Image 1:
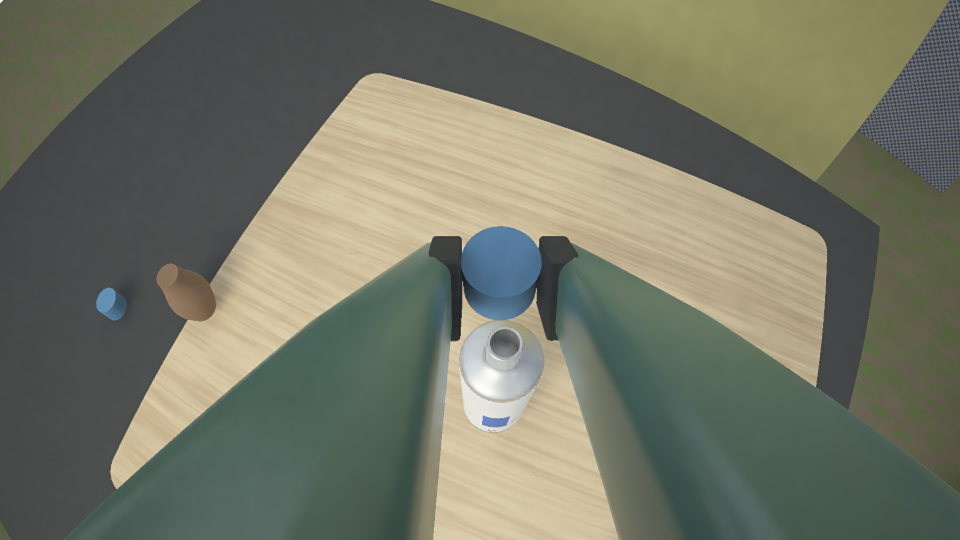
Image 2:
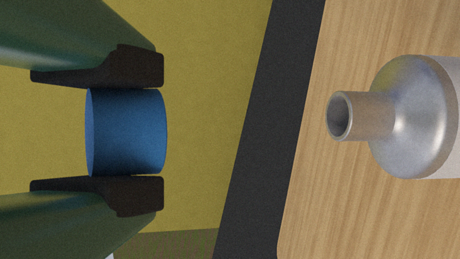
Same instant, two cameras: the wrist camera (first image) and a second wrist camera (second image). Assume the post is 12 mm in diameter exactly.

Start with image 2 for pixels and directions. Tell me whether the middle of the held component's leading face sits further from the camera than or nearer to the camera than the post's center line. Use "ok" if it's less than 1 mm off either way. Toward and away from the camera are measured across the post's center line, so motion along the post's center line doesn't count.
ok
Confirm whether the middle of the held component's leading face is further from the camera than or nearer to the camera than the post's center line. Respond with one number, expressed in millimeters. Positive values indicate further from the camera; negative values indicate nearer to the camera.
+0.2
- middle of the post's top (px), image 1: (505, 343)
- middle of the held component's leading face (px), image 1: (499, 286)
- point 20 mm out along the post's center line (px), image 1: (509, 321)
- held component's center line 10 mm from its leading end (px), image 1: (500, 268)
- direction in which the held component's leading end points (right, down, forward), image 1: [0.02, 0.45, 0.89]
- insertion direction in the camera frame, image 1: [0.00, 0.45, 0.89]
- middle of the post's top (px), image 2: (337, 116)
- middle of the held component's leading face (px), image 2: (157, 131)
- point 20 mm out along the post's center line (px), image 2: (259, 114)
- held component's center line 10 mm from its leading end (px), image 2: (108, 132)
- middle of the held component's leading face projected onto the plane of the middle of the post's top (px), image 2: (336, 131)
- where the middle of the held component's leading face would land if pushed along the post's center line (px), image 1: (493, 342)
